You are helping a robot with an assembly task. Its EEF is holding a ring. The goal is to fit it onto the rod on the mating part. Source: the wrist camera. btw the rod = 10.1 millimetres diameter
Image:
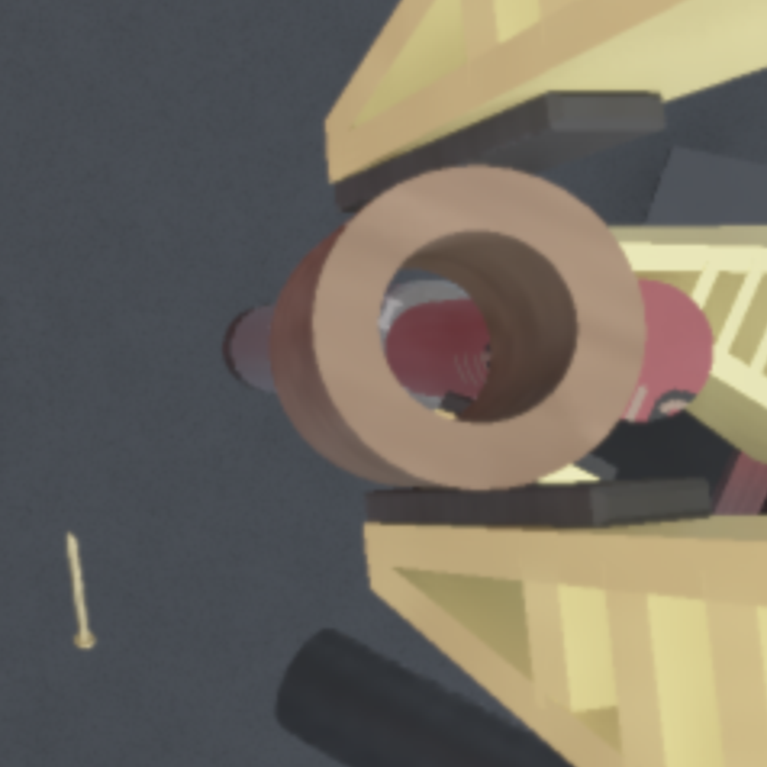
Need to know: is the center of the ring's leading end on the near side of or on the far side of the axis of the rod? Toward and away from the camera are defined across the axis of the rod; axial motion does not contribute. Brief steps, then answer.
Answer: Leading end at (406, 349), rod at (641, 350)
Gap along the axis ≈ 6.6 mm
Pushed straight on, it lands at (380, 349)
Its miss has a component of 261.4 px to the near side
Scale that way ≈ 14.21 px/mm
Offset = 261.4 / 14.21 = 18.4 mm
So: Near side
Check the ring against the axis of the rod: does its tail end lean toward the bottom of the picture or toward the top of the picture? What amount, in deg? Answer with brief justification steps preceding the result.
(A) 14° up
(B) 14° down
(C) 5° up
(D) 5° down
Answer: Leading end at (406, 349)
10 mm back along its center line: (453, 334)
If it were straight, that would be at (455, 349)
The difference has a component of 15.5 px toward the top of the picture
At about 16.7 px/mm, that's 15.5 / 16.7 = 0.9 mm
Its tail end leans asin(0.9 / 10) = 5° that way, so its leading end points toward the bottom of the picture
So: C
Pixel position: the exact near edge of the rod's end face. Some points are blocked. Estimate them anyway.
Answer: (569, 349)
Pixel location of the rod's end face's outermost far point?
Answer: (714, 350)
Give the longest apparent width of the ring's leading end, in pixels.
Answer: 280 px
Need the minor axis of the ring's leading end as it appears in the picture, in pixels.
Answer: 269 px
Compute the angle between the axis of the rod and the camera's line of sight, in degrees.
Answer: 24°
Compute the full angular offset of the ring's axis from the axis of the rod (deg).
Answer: 5°
